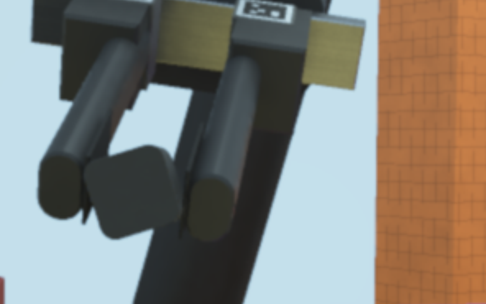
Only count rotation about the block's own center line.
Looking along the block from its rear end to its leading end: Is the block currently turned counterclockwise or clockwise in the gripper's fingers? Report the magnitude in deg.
Clockwise, 25.5°

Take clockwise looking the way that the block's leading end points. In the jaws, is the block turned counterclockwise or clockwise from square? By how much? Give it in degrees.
Clockwise, 25.5°
